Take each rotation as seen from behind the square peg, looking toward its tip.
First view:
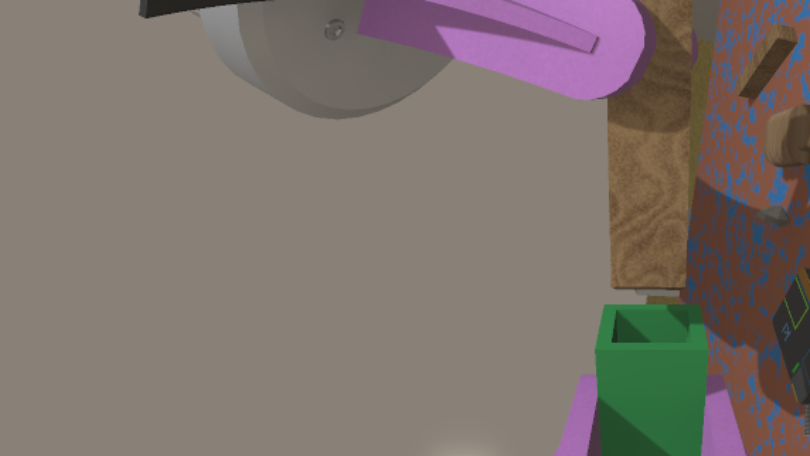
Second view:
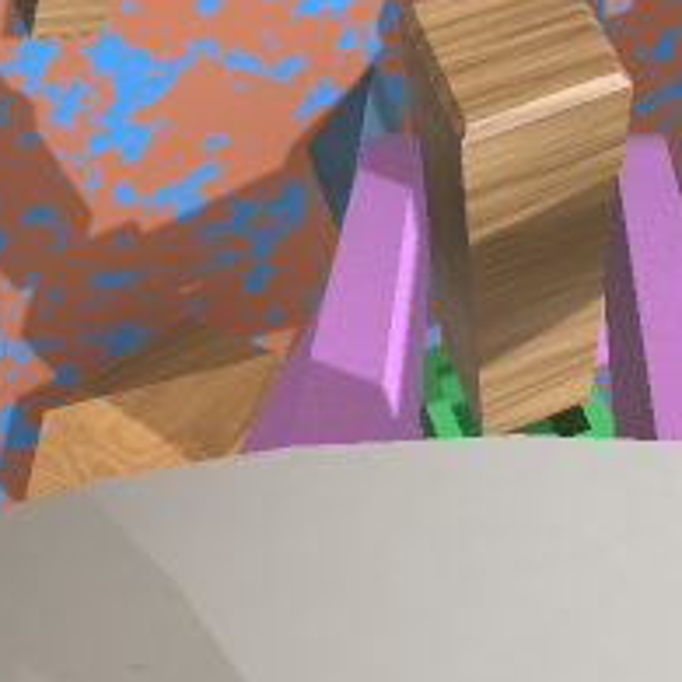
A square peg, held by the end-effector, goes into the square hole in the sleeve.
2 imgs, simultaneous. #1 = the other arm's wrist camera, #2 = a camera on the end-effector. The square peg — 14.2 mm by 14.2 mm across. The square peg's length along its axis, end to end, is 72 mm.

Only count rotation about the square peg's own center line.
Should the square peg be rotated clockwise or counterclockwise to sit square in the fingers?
Clockwise

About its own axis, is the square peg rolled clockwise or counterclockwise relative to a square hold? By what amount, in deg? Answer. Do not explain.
22.3° counterclockwise
